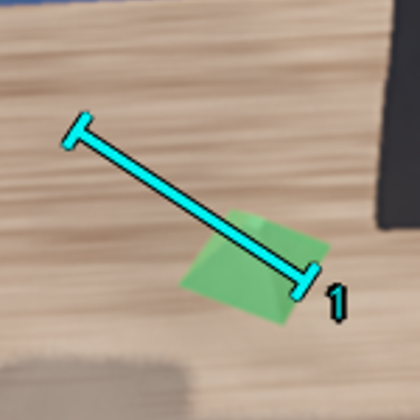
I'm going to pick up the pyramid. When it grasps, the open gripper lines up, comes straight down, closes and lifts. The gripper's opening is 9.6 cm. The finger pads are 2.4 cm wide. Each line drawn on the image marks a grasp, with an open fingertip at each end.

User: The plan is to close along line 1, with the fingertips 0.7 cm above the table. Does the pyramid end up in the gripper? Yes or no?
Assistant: No
